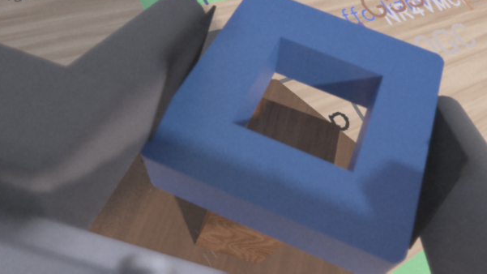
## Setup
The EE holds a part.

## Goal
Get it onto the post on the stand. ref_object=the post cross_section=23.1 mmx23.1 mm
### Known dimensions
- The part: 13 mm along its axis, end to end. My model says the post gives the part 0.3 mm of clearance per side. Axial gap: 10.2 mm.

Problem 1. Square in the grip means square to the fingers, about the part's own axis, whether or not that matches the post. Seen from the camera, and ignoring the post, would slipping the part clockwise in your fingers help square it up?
No
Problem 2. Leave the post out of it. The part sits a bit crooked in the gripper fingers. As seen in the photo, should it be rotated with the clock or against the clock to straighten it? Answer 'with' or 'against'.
against
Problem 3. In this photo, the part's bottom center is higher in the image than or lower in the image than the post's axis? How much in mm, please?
Higher, 0.6 mm
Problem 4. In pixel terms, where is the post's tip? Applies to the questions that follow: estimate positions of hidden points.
x=289, y=150
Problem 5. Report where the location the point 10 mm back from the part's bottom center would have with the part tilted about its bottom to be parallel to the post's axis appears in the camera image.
x=318, y=108
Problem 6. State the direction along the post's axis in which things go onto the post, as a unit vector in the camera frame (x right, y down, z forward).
[-0.32, 0.54, 0.78]
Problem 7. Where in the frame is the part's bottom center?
x=303, y=130
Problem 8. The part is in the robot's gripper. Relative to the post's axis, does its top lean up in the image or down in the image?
Up
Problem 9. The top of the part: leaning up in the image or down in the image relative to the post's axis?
Up
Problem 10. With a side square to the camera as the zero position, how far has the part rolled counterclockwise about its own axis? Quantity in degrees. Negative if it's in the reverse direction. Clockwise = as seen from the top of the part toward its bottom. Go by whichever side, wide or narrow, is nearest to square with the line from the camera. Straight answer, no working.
-6
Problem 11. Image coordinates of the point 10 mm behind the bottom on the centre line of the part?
x=310, y=106
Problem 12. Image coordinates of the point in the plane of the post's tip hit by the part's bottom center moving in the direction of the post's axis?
x=289, y=148
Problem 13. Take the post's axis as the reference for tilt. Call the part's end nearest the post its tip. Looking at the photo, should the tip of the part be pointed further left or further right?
It should be pointed further left.
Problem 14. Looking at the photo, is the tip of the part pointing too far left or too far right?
It's pointing too far right.
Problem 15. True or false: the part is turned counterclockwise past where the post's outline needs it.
False
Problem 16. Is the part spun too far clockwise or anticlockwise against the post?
clockwise
